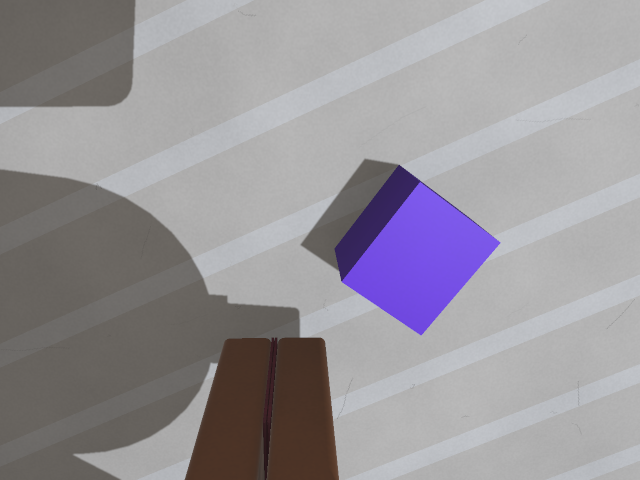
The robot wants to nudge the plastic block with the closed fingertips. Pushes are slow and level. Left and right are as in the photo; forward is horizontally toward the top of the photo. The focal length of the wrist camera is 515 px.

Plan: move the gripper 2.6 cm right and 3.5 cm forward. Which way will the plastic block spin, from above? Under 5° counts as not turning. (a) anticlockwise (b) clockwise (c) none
b

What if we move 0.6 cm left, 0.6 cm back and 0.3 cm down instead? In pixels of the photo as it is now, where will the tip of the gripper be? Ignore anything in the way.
(253, 383)
